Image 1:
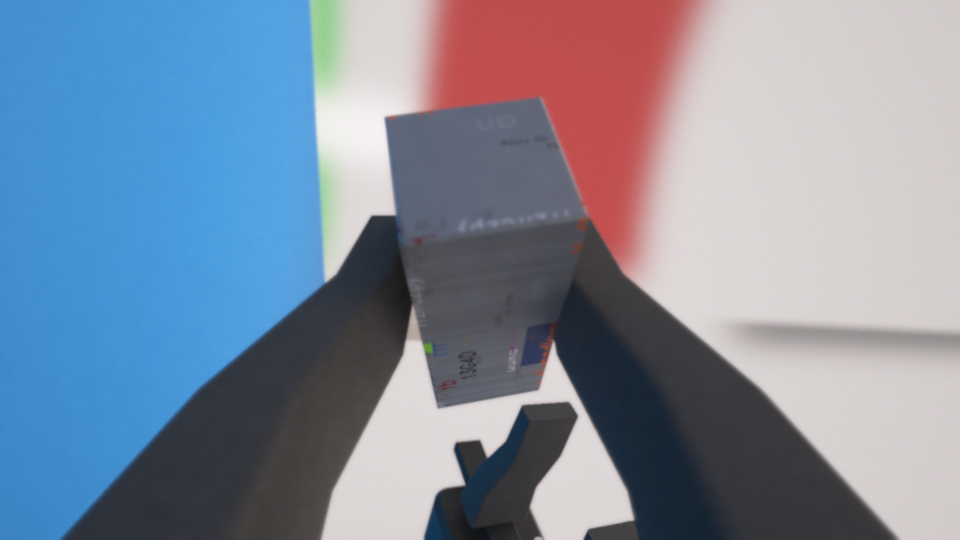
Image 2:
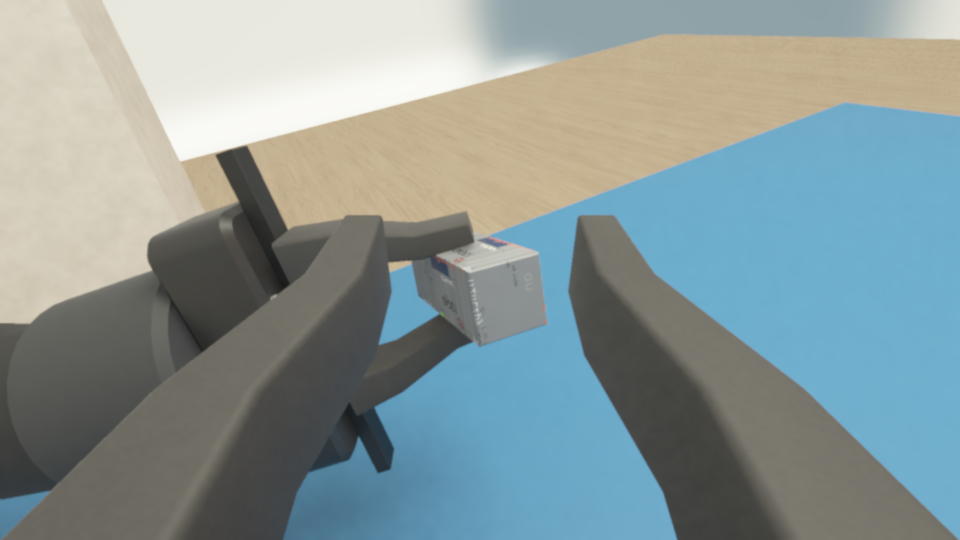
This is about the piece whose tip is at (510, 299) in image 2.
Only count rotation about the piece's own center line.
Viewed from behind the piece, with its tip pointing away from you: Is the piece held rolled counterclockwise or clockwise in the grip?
Counterclockwise
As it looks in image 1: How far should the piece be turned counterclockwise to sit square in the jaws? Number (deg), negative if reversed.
-11
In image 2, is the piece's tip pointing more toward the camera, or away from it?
Toward
